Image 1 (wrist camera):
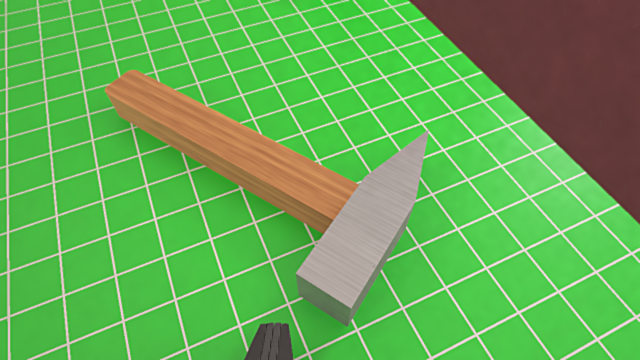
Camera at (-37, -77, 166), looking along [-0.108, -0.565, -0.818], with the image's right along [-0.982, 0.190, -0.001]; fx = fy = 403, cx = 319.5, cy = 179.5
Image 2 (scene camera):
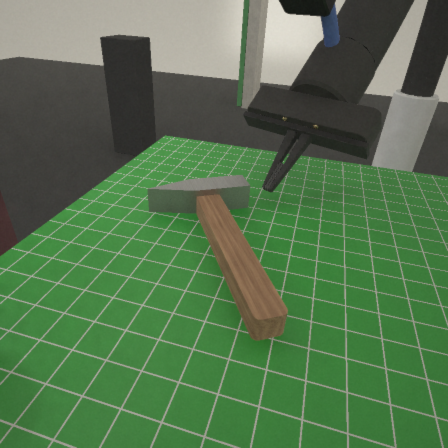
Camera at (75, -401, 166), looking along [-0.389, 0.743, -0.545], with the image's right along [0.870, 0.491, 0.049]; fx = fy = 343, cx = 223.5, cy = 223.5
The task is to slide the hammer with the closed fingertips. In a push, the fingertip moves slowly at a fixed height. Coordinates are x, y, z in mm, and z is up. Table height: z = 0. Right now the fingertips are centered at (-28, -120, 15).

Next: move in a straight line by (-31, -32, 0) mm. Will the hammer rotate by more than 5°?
No

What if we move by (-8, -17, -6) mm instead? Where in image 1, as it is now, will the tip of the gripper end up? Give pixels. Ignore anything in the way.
(291, 287)

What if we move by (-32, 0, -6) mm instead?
(358, 317)

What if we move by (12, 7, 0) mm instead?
(244, 355)
